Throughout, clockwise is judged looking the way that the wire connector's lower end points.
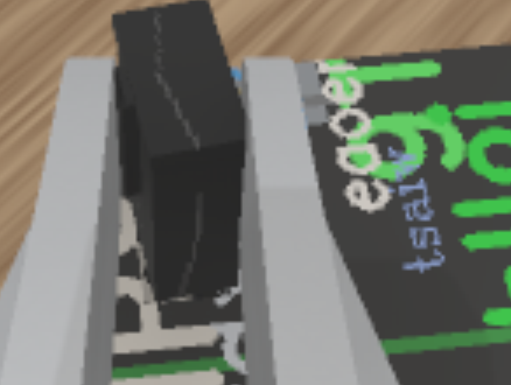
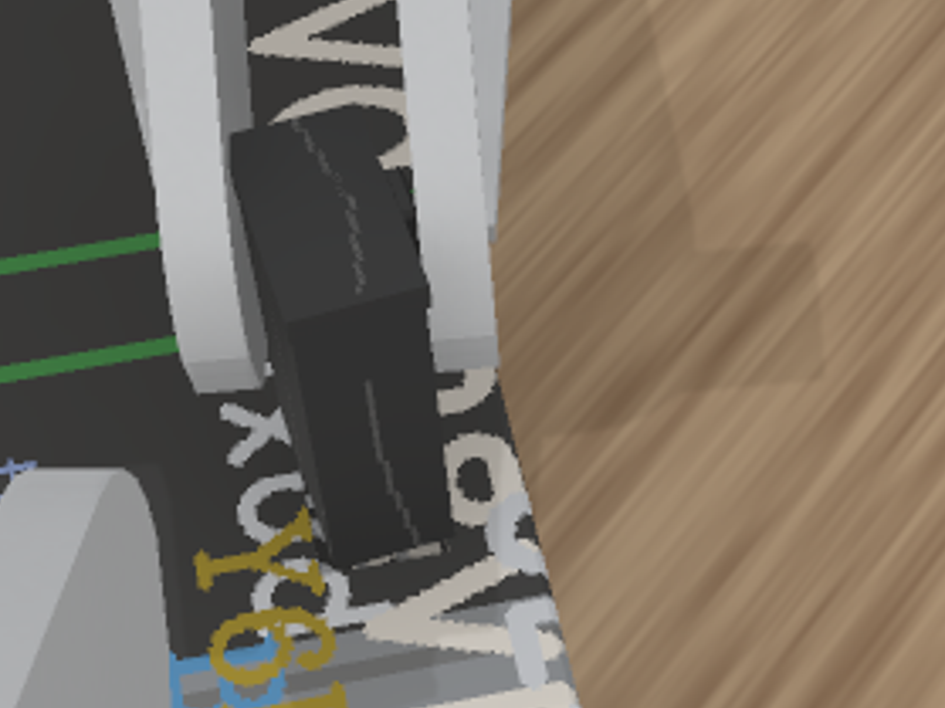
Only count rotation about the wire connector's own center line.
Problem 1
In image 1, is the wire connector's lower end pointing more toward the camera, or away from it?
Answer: Away
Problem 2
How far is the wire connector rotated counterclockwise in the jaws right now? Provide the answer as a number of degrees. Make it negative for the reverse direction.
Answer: 13.2
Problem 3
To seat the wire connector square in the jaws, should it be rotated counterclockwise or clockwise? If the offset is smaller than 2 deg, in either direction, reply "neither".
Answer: Clockwise
